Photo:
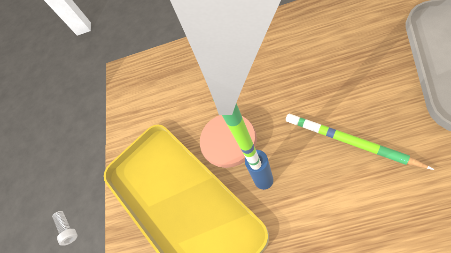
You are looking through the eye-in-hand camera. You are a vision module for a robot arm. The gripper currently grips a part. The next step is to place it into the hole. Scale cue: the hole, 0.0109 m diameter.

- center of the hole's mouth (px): (256, 160)
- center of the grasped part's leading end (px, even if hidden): (255, 164)
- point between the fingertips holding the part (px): (225, 98)
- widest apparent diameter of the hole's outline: 12 px
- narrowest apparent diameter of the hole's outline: 12 px
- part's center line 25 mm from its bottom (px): (251, 155)
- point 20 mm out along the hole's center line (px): (252, 151)
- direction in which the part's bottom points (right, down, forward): [0.22, 0.39, 0.90]
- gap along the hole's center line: 0.0004 m
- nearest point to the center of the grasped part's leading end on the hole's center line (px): (256, 160)
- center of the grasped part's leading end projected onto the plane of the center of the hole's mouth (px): (255, 164)
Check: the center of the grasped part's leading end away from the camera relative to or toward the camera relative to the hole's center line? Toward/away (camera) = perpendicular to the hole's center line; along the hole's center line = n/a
toward
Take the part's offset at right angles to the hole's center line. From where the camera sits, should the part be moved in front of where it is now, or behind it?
behind
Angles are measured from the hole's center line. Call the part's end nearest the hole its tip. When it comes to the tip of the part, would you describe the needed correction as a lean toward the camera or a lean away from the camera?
Toward
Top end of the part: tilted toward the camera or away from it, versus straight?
Toward
